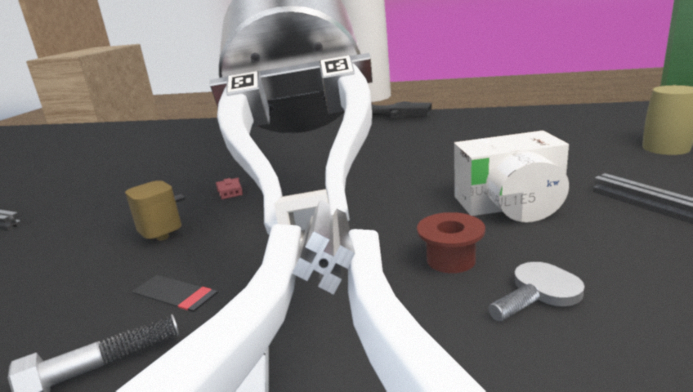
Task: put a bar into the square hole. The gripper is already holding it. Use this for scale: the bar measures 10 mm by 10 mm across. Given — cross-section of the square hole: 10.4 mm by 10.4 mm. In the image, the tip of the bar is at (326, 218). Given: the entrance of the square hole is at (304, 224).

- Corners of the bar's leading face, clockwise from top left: (320, 199), (345, 212), (332, 238), (306, 224)
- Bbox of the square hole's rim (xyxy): [287, 208, 320, 240]
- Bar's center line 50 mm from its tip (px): (324, 248)
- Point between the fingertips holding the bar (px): (324, 237)
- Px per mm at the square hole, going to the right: 2.7
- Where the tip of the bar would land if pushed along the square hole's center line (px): (326, 214)
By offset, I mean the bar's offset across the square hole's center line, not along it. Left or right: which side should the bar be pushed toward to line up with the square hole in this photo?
left
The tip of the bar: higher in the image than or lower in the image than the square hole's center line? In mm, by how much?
Higher, 3.7 mm
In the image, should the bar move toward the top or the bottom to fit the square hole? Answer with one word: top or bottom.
bottom
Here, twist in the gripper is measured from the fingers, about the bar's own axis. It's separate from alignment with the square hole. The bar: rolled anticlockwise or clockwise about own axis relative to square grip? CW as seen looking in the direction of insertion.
Clockwise
